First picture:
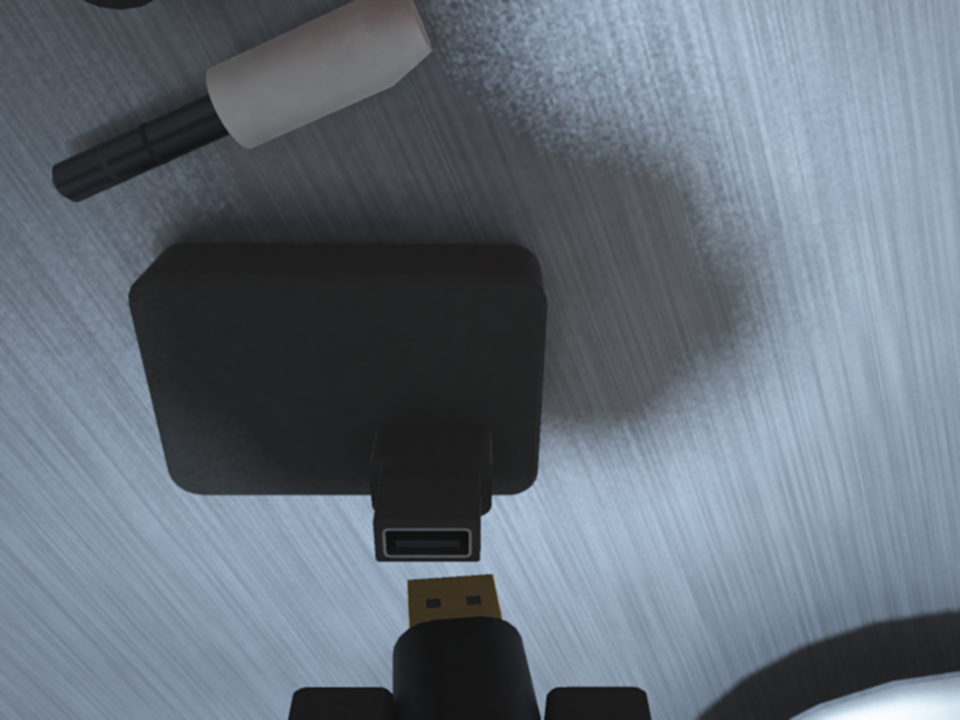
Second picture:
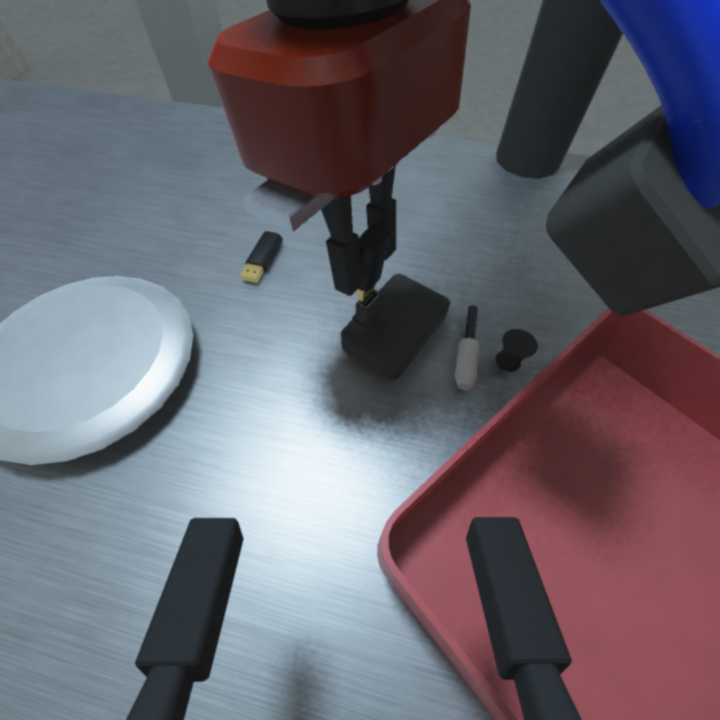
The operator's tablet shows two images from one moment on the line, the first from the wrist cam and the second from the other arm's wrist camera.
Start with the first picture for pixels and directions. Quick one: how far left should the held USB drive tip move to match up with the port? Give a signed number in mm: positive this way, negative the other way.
+3.7
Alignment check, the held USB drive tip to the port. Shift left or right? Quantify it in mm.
3.7 mm left
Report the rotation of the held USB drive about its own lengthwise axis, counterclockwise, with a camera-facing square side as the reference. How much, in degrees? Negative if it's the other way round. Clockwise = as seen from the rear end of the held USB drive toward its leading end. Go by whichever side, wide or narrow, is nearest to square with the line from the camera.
-5
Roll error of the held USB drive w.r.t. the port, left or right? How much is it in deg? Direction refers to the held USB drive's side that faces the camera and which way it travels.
0°
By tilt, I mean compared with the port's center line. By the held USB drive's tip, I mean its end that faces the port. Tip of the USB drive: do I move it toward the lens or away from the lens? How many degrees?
Toward the lens, 10°
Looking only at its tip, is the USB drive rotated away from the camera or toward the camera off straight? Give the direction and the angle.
Away from the camera, 10°
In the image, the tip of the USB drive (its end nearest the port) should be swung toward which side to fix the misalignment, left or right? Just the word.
right
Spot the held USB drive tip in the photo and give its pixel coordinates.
[450, 589]
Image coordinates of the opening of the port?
[427, 542]
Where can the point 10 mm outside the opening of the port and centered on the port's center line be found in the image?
[423, 593]
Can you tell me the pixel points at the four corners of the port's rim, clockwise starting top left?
[384, 530], [468, 530], [468, 555], [386, 555]
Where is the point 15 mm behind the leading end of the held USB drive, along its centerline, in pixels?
[460, 666]
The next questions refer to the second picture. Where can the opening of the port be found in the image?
[369, 298]
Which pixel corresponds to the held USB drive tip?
[365, 291]
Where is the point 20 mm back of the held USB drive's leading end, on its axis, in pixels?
[369, 270]
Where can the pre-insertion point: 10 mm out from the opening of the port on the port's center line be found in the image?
[369, 286]
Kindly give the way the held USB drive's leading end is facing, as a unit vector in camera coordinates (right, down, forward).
[-0.07, 0.36, 0.93]
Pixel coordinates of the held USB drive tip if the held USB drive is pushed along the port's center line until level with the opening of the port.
[365, 302]
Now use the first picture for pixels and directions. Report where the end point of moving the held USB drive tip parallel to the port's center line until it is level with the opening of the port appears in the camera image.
[452, 542]
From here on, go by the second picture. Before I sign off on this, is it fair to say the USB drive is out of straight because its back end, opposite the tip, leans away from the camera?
No
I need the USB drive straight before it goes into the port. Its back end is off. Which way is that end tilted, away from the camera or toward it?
Toward the camera.
